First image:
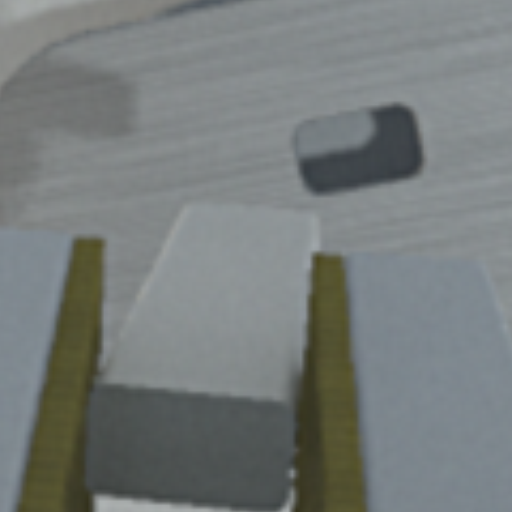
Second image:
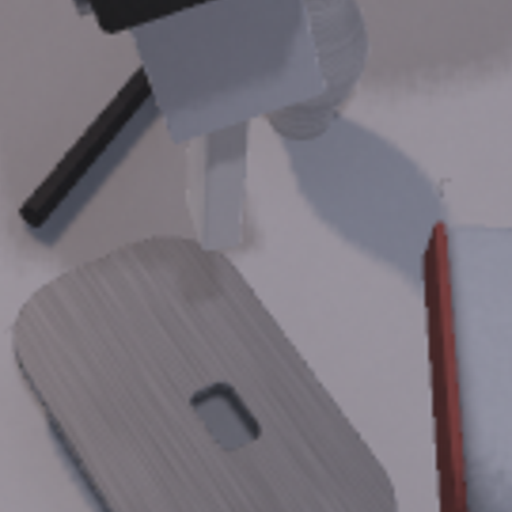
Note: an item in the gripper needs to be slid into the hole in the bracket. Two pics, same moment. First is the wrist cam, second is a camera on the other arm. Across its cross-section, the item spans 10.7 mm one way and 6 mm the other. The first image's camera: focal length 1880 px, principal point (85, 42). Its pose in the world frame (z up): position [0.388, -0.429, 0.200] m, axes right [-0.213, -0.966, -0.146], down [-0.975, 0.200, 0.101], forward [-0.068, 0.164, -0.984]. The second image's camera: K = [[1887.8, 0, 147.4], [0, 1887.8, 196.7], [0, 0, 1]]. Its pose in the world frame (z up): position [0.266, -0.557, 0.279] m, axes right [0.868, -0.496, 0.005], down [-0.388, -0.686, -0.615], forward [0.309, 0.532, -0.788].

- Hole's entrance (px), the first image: (359, 150)
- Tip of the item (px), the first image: (248, 243)
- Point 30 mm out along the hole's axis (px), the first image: (358, 206)
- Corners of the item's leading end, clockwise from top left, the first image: (183, 200), (319, 212), (314, 287), (178, 275)
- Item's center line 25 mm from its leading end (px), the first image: (225, 320)
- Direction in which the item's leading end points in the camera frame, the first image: [0.14, -0.09, 0.99]
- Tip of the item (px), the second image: (213, 220)
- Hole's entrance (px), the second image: (225, 415)
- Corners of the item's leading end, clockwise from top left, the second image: (184, 196), (223, 189), (242, 244), (202, 252)
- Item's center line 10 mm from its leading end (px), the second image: (215, 178)
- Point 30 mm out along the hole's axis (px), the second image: (233, 311)
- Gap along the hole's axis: 43 mm
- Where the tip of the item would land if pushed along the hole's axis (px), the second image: (204, 374)
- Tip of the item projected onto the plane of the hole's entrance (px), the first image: (274, 156)

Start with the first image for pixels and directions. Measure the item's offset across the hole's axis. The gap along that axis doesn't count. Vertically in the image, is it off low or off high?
Low

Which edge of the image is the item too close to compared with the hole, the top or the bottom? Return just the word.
bottom

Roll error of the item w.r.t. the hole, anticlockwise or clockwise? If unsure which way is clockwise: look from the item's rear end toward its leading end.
Clockwise

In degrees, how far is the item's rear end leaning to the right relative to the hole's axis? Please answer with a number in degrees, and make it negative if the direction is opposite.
0

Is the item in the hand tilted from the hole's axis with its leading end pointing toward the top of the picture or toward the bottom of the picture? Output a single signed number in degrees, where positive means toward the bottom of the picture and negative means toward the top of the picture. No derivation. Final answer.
0

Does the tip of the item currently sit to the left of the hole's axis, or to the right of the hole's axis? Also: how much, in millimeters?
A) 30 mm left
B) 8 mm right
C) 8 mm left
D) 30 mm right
C

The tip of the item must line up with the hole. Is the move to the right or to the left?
Right

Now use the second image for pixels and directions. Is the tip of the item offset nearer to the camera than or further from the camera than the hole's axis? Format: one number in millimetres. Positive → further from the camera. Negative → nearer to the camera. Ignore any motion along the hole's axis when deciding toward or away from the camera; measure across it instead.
8

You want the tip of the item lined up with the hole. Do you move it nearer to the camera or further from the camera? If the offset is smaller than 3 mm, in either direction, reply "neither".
Nearer
